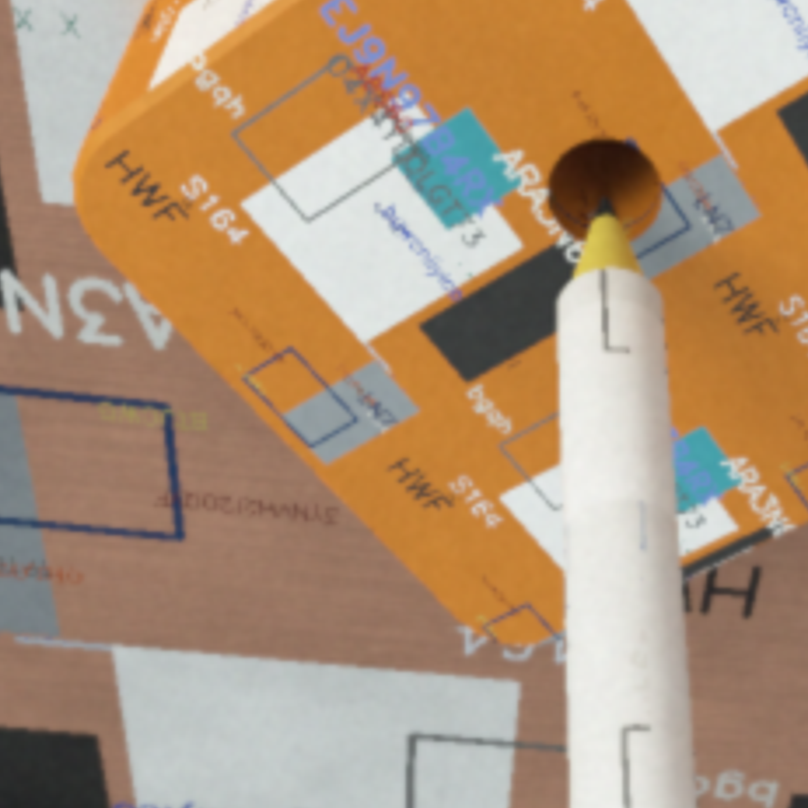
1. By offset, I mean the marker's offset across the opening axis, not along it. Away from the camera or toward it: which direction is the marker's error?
Away from the camera.

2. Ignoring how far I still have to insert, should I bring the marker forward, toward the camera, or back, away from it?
I should bring it forward.

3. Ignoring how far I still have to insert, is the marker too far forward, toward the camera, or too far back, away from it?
It's too far back.

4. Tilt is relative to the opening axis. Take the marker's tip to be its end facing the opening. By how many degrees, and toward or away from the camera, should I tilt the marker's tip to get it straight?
12 degrees, away from the camera.

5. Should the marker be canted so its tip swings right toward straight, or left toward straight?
Right
